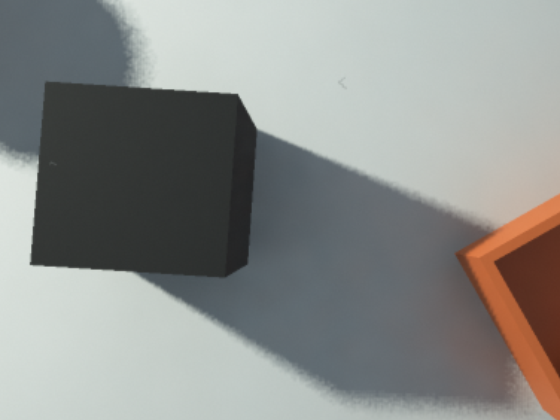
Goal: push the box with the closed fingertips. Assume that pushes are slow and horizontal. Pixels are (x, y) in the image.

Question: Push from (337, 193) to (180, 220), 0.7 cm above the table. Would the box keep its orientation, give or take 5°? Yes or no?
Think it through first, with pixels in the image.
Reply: In the image, it goes mostly left.
The center of mass is at (161, 186). Projected to the push's height, it's at (178, 190).
The push's line passes below the center of mass.
Pushing left, below the center of mass, turns it clockwise.
Answer: No
